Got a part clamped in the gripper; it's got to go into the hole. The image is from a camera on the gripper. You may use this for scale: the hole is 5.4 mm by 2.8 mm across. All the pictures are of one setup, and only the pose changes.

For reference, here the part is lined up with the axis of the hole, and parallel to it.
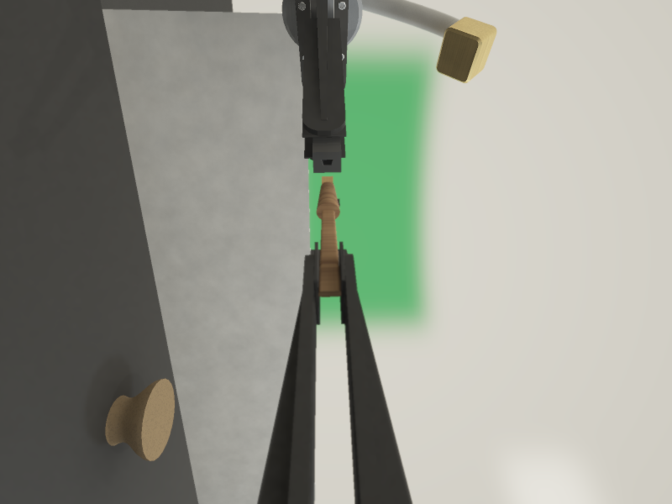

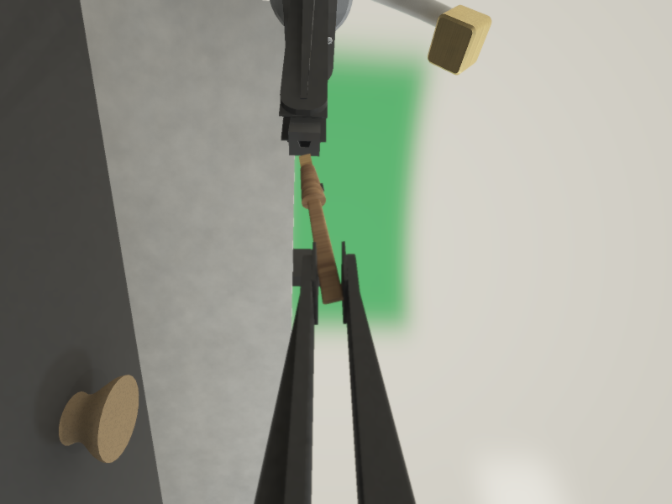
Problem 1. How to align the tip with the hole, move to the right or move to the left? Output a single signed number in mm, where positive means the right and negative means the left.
-0.7
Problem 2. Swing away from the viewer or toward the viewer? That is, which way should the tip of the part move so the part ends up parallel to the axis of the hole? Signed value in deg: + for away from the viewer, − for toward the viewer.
+12
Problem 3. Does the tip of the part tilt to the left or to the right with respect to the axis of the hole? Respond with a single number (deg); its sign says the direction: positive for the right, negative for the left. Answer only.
-11
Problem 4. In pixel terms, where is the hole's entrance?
[304, 144]
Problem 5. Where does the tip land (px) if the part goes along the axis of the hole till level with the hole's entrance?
[305, 146]

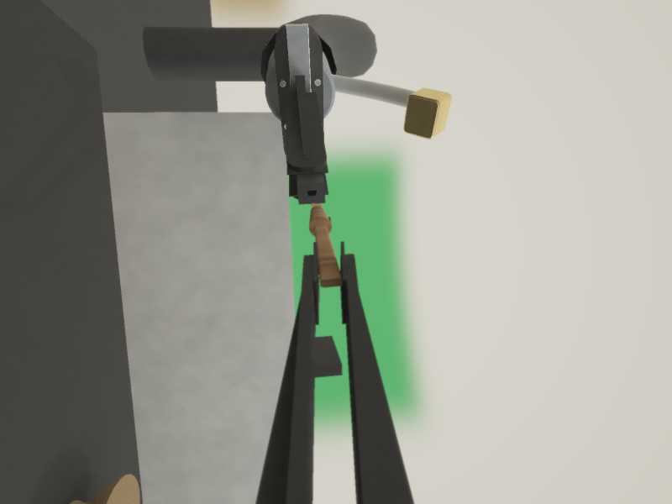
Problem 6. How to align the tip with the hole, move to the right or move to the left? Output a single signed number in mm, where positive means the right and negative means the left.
-1.5
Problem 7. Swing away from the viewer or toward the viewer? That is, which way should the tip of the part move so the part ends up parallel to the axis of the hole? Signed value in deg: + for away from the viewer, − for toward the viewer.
-1
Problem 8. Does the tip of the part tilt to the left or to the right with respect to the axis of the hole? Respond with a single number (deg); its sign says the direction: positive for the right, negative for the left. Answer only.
-1
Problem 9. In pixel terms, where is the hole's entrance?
[311, 193]
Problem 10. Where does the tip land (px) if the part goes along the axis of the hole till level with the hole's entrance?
[314, 197]

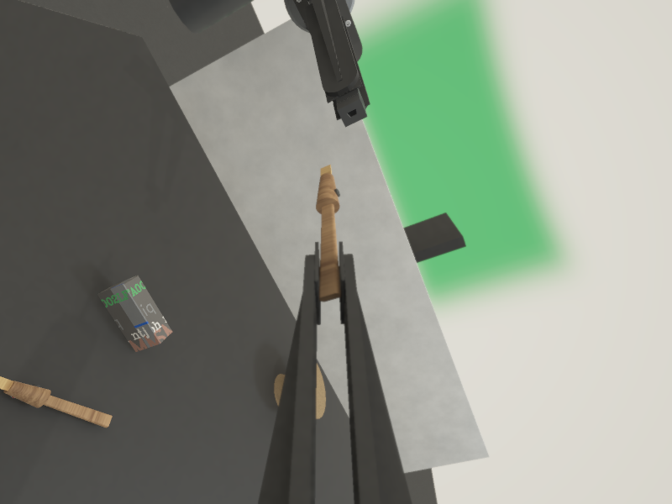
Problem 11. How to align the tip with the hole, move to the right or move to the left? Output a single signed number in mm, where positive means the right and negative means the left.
+15.7
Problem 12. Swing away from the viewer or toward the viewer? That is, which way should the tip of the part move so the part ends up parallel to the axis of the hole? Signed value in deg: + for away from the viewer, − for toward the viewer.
+5
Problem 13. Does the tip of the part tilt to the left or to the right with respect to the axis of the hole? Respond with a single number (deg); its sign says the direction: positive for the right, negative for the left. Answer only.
+1
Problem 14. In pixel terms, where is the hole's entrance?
[352, 113]
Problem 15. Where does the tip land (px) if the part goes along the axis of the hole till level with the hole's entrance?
[324, 113]

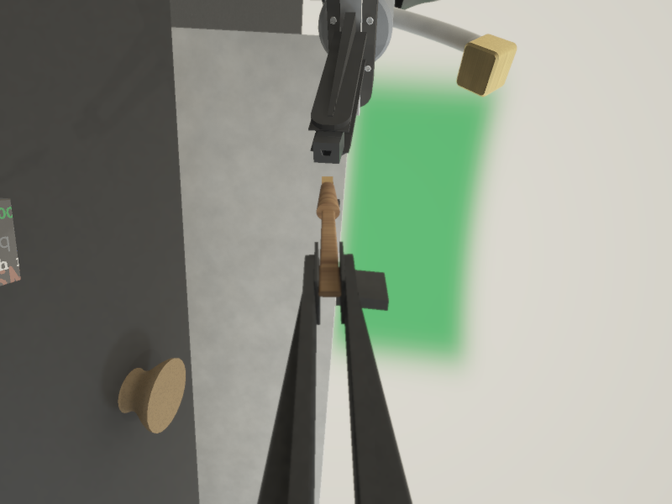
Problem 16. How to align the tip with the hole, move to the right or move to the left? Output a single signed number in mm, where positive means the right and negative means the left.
-4.6
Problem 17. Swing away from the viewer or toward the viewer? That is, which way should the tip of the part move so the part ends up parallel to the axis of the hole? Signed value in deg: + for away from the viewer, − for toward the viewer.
+1
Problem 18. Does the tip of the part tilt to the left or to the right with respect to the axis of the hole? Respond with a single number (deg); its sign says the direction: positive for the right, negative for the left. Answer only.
-10
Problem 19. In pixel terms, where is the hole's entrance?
[326, 153]
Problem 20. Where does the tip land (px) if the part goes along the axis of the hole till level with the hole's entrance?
[335, 151]

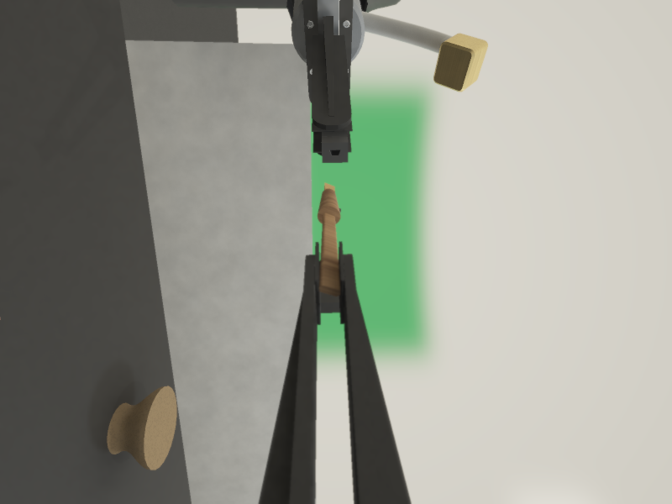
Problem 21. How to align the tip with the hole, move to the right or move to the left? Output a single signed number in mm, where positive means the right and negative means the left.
+3.9
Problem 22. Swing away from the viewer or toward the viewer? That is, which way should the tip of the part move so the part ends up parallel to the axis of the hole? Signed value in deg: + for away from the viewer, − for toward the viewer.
0
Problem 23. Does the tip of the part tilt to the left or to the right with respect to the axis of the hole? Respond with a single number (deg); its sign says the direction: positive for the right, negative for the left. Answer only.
0
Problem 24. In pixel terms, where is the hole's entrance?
[335, 152]
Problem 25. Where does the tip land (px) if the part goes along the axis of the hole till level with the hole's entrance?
[327, 159]

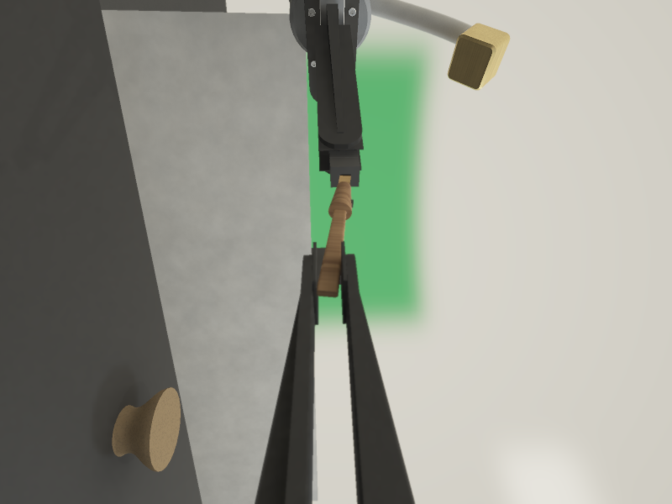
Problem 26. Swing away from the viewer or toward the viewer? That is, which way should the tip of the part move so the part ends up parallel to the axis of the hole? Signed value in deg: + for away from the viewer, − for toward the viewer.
-1
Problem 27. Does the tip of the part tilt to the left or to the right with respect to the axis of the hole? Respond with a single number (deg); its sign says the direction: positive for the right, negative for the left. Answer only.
+8
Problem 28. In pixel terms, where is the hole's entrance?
[345, 177]
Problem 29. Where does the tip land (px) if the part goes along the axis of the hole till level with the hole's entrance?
[344, 170]

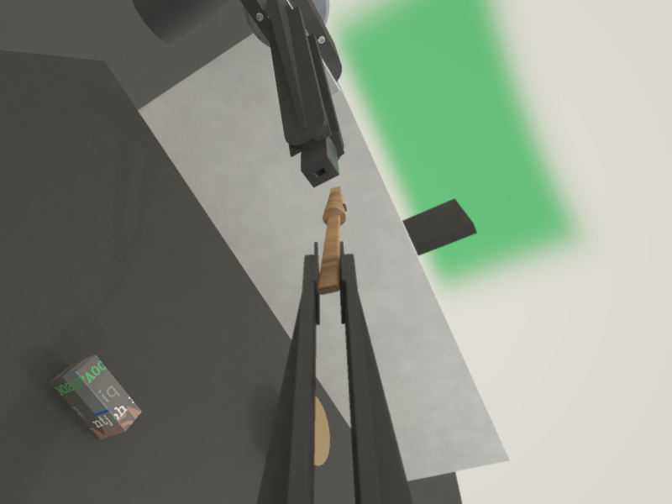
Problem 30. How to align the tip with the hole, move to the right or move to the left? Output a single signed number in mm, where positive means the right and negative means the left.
-6.9
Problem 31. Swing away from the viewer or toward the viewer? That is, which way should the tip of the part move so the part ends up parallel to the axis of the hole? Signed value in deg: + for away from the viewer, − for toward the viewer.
-10
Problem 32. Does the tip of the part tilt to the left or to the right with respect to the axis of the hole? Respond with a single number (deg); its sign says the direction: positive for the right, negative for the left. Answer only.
+5
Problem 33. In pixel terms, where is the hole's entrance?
[320, 172]
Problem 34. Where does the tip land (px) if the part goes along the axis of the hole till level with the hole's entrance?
[336, 187]
